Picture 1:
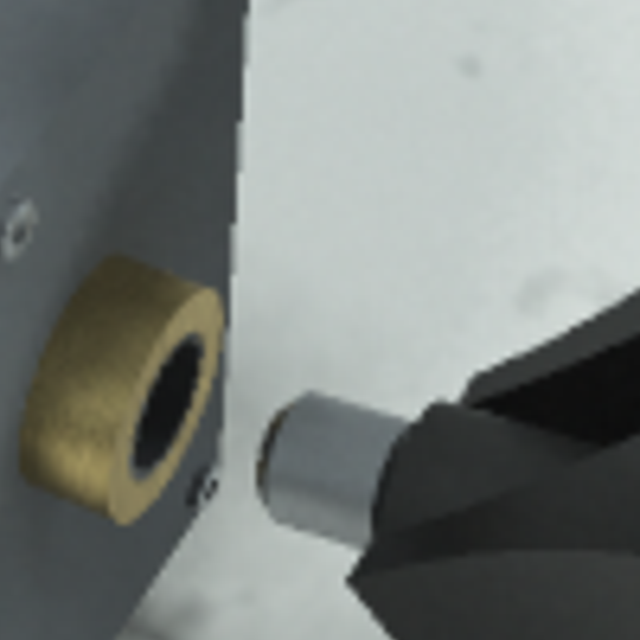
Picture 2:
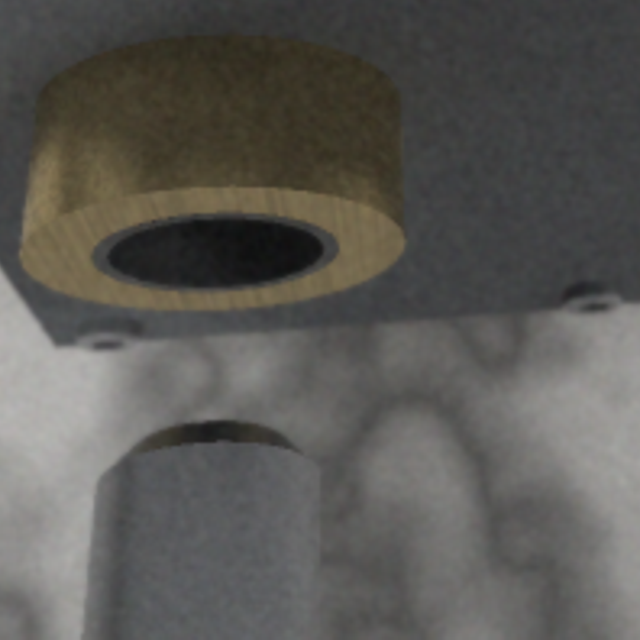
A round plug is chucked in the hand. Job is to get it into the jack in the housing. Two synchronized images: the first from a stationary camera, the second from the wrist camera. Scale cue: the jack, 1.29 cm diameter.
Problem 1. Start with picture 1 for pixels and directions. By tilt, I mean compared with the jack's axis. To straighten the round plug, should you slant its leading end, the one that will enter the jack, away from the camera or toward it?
toward

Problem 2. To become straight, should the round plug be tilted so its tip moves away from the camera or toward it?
It should be tilted so its tip moves toward the camera.

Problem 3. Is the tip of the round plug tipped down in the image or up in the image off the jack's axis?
down

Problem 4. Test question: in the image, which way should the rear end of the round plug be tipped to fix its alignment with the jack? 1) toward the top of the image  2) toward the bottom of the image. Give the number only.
2

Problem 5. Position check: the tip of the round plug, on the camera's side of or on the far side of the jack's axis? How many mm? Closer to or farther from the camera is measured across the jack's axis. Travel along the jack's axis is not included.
0.0 mm
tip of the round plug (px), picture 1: (276, 451)
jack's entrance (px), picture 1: (166, 406)
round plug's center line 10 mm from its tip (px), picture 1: (377, 482)
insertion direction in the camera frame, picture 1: [-0.88, -0.32, 0.34]
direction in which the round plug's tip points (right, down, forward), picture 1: [-0.88, -0.21, 0.42]
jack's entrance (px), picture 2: (217, 254)
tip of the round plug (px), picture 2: (211, 449)
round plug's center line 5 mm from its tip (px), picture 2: (206, 542)
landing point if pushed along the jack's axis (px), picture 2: (217, 254)
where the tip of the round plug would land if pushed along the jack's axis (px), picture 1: (166, 406)
